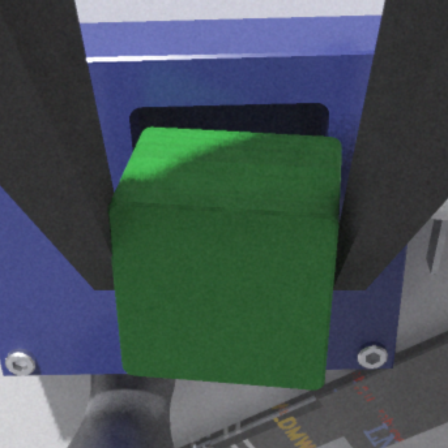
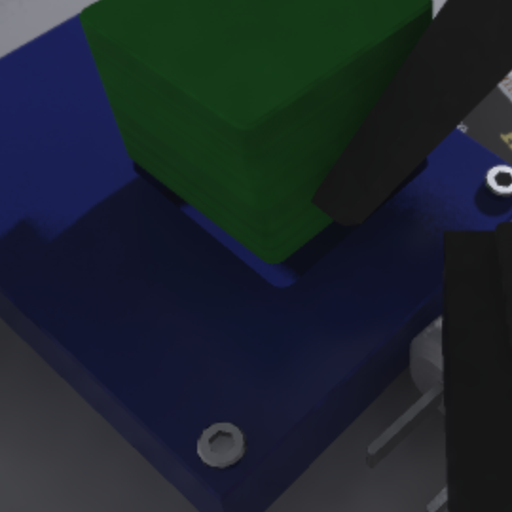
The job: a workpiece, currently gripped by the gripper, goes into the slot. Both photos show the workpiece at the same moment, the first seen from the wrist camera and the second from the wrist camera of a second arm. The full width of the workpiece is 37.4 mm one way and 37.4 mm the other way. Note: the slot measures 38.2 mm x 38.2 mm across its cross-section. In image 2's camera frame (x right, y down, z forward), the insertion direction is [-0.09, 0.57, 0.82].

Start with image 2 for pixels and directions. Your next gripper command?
Swing the workpiece's rear end 4° right and 5° toward the camera, pivoting on its leading end. Shift the workpiece 2 mm away from the camera. Then slide it straight in.
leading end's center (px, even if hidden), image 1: (240, 218)
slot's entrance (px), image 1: (231, 193)
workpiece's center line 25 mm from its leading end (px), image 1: (224, 291)
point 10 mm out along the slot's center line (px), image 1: (231, 219)
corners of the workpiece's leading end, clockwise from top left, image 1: (143, 128), (339, 138), (326, 298), (154, 286)
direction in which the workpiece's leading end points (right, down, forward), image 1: [0.12, -0.60, 0.79]
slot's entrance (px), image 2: (282, 162)
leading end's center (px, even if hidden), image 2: (280, 147)
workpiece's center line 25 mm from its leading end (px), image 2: (260, 25)
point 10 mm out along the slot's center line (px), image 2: (280, 124)
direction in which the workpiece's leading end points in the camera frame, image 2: [0.00, 0.63, 0.77]
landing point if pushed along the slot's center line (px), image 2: (282, 173)
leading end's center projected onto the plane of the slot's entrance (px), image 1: (239, 200)
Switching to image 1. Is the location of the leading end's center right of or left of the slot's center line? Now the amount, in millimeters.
right, 2 mm
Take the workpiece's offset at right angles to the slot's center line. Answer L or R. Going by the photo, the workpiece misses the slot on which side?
R
